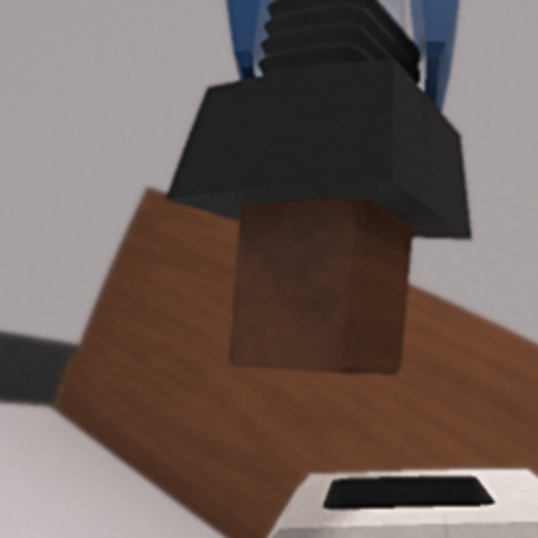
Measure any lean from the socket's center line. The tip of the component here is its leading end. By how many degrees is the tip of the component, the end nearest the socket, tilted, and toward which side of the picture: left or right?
6° to the left

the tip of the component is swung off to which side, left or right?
left

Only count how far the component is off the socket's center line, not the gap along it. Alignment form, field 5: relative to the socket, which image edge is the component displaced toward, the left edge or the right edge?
Left edge

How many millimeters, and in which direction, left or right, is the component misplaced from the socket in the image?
12 mm, left

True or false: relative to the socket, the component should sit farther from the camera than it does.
False
